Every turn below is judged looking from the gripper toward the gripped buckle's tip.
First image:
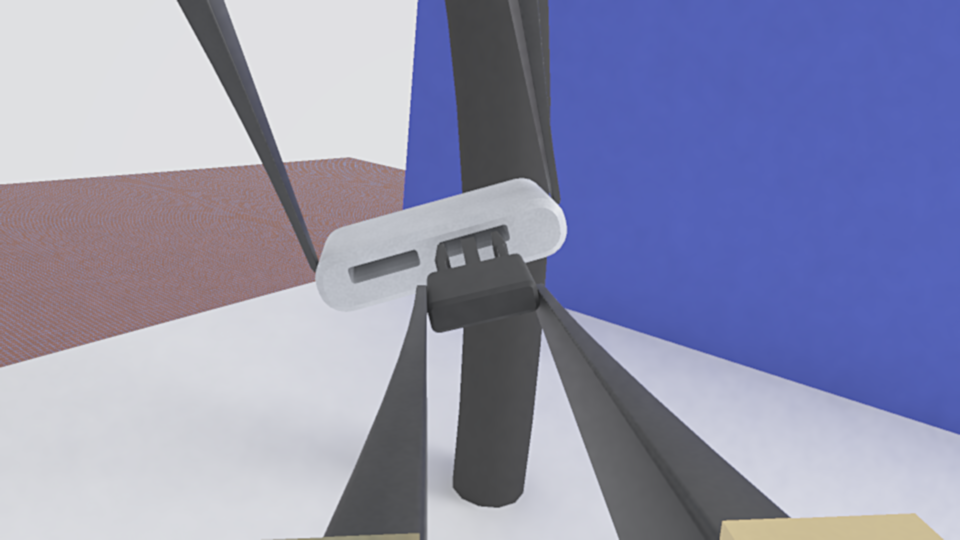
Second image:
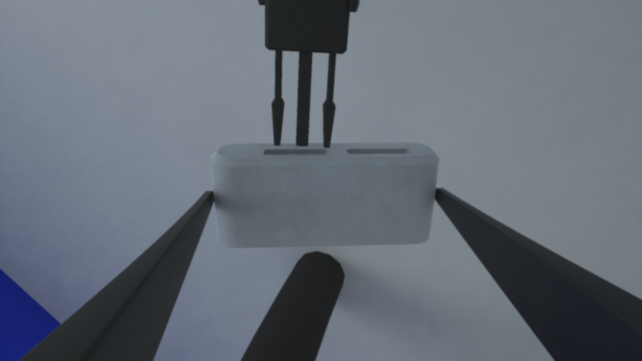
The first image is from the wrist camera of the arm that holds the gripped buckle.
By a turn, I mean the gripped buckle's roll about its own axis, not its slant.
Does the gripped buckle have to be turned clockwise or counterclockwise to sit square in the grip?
clockwise

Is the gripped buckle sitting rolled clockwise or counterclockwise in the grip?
counterclockwise

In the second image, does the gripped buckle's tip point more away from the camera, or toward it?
away
